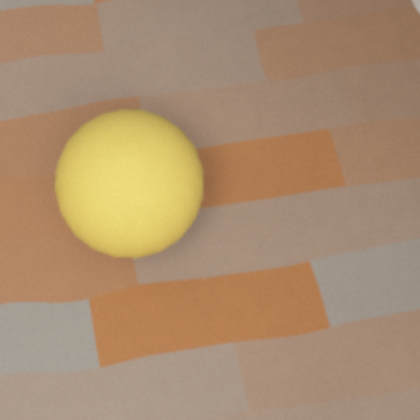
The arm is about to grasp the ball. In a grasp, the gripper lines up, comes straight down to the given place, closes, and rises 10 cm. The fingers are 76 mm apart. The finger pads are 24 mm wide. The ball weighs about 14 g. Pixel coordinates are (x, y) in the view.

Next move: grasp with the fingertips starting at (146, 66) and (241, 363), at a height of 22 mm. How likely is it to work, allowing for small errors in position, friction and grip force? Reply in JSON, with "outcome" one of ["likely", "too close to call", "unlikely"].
{"outcome": "too close to call"}
